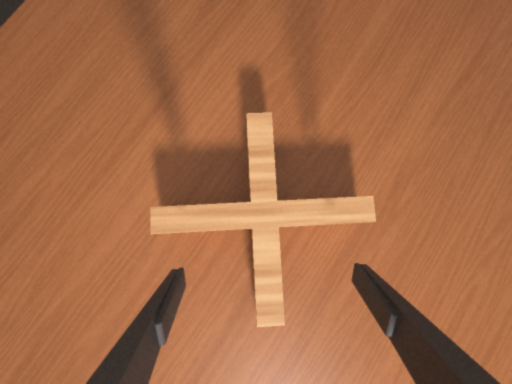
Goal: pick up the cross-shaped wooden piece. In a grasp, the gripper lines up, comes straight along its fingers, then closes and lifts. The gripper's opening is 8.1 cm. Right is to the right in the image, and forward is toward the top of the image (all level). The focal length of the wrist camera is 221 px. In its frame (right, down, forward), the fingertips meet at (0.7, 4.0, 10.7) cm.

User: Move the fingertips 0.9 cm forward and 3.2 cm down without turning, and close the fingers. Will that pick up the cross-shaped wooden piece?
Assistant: Yes

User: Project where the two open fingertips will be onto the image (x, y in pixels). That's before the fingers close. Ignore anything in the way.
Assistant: (201, 246) and (328, 243)
